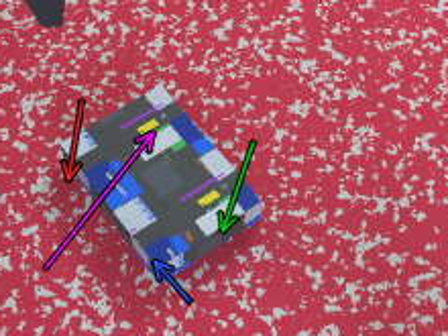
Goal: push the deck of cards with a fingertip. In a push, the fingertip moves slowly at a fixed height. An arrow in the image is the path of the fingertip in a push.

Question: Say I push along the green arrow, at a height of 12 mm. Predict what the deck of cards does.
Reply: It slides, and turns clockwise by about 25° (seen from above).
